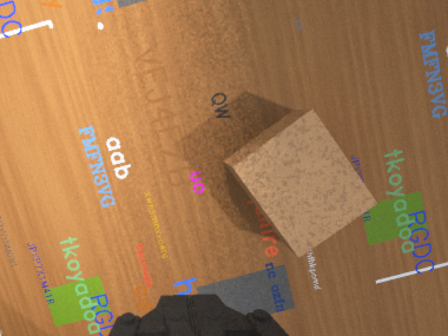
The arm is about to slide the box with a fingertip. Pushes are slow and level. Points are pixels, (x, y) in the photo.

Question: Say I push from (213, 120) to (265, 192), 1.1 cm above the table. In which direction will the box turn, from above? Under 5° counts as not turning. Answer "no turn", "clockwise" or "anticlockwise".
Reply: anticlockwise
